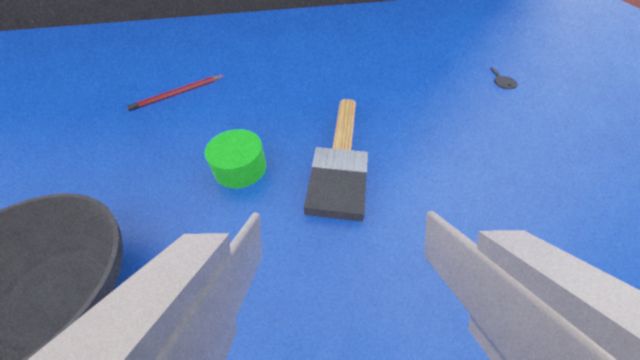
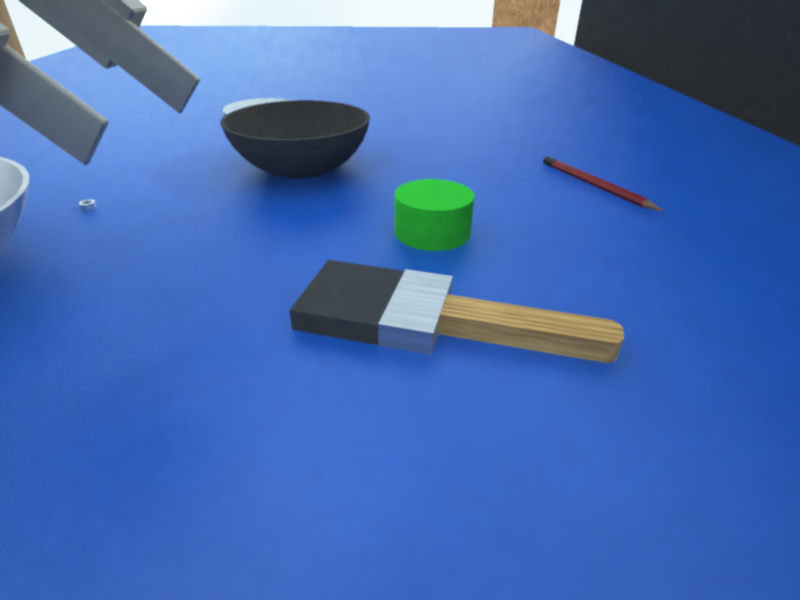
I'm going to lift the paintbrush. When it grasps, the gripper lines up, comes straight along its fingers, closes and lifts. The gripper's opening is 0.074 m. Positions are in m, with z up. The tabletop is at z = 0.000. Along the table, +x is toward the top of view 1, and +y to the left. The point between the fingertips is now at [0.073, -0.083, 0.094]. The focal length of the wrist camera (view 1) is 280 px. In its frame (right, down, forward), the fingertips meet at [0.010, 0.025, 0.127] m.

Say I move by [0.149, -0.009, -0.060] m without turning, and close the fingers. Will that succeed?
No.

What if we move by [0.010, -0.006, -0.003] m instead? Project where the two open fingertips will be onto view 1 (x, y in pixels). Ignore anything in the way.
[277, 220] and [430, 219]

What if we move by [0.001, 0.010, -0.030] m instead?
[251, 260] and [389, 259]

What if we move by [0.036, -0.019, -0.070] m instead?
[310, 236] and [412, 235]
